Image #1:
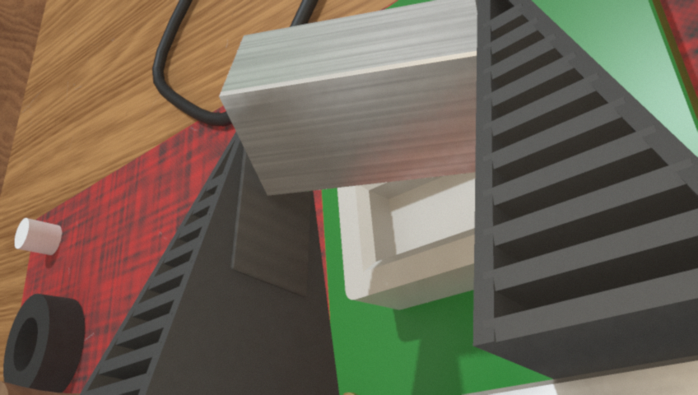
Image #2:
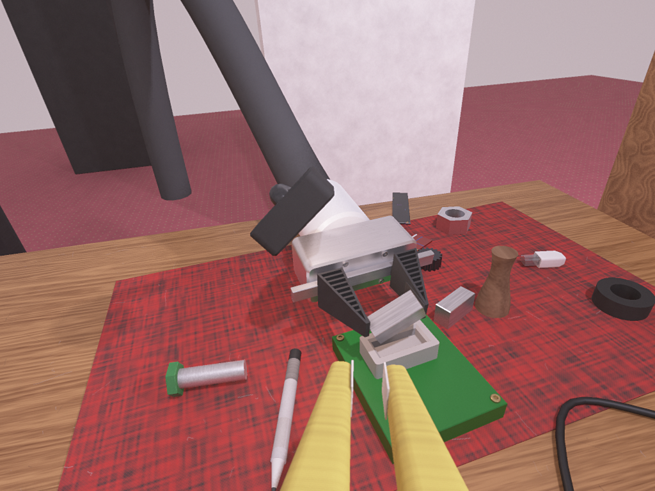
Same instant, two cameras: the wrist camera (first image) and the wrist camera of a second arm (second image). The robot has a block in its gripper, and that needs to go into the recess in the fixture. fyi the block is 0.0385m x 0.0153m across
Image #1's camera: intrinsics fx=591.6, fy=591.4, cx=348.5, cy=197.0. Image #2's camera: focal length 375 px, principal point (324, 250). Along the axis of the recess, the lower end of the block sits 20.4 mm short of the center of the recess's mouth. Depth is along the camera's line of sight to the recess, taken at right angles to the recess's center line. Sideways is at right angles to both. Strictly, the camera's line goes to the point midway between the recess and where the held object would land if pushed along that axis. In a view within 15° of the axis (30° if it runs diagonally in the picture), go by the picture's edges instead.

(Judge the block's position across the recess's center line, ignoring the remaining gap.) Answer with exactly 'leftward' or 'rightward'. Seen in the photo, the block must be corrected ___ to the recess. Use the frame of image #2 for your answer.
rightward
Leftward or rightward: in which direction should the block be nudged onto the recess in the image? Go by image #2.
Rightward
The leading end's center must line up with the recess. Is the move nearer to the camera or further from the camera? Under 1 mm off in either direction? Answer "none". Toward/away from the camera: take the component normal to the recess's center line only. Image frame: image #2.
Further
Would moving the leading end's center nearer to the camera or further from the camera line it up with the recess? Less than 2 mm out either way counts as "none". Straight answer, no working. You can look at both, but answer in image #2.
none
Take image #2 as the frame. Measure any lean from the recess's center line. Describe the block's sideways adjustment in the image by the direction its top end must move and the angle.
Right, 10°
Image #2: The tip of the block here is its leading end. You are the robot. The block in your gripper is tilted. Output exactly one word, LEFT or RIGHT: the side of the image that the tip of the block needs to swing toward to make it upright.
LEFT
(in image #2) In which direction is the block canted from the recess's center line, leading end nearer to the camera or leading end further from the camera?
Further
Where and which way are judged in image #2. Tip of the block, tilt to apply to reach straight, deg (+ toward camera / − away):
33°
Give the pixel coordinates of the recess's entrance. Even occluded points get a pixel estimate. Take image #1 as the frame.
(446, 191)
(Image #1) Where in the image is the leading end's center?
(388, 150)
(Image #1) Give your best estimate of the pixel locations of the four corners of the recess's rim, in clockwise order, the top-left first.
(362, 187), (534, 111), (554, 195), (369, 259)
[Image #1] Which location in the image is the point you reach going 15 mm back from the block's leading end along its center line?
(368, 73)
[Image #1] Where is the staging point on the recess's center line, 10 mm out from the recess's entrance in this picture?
(415, 175)
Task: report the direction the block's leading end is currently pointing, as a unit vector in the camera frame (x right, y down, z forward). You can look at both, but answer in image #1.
[0.24, 0.69, 0.68]
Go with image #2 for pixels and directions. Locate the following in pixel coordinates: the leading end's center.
(397, 321)
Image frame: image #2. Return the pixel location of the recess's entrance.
(398, 340)
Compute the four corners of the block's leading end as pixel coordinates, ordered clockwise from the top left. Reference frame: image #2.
(370, 326), (414, 298), (426, 315), (380, 344)
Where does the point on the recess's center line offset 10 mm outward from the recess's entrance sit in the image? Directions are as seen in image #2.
(399, 330)
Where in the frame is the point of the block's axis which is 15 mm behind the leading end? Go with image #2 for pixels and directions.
(394, 315)
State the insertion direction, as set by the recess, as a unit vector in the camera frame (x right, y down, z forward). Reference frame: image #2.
[0.06, 0.85, 0.53]
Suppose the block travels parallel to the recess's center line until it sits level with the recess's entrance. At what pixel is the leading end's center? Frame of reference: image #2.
(396, 341)
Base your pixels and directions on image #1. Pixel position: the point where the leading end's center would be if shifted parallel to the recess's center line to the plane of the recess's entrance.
(455, 185)
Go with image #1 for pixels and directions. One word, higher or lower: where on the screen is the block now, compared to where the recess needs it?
higher
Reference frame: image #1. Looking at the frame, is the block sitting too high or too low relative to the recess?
Too high
